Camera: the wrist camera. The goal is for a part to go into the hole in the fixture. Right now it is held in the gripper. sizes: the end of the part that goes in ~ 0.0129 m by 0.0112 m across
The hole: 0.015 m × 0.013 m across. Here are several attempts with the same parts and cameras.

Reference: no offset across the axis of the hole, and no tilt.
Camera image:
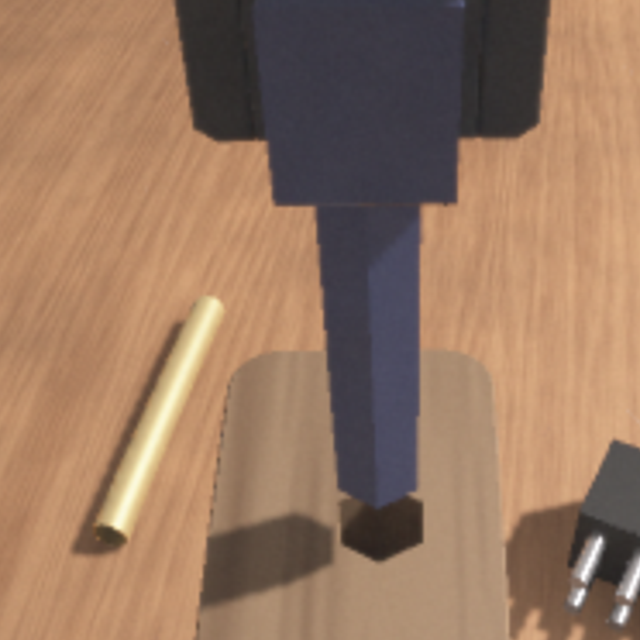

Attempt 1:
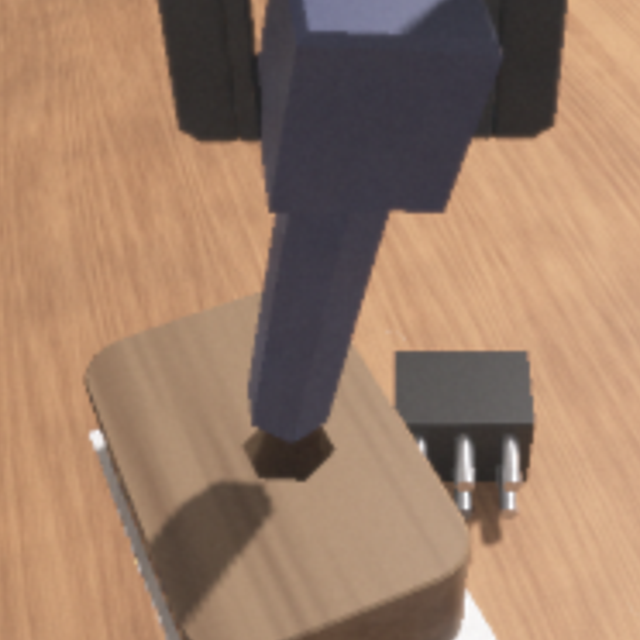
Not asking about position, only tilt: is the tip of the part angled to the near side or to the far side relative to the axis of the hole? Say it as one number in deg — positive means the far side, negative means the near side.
+13
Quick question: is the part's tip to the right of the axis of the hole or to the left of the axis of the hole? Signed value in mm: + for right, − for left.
+1

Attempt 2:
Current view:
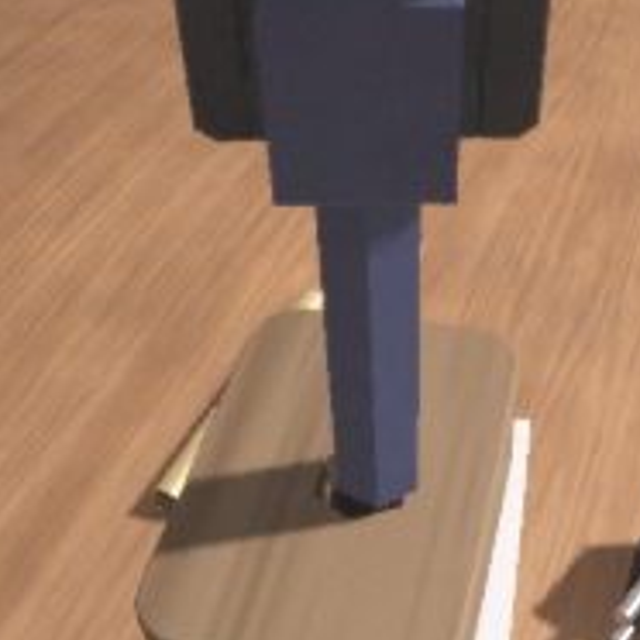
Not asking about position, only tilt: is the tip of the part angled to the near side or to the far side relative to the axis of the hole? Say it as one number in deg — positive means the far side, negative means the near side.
+4
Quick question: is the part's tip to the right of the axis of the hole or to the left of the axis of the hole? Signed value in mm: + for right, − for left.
+2

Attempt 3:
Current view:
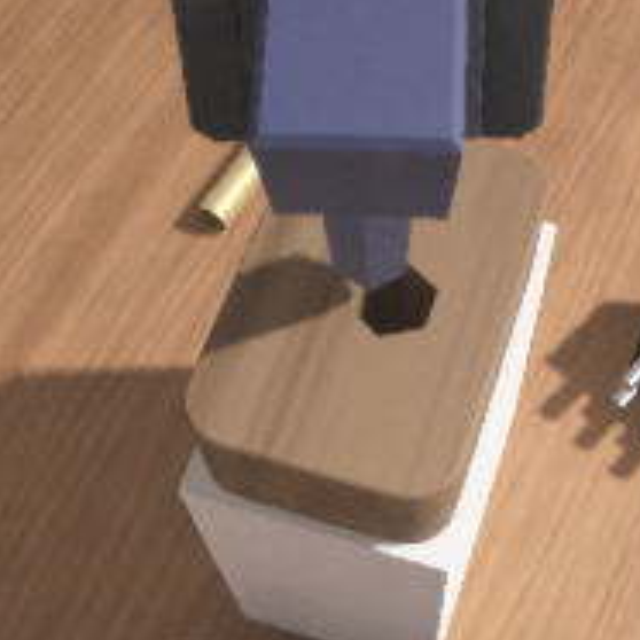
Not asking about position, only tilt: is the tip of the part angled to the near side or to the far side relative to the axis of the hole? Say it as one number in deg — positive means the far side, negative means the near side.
+21
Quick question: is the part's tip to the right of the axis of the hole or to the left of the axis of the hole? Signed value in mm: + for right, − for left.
-3
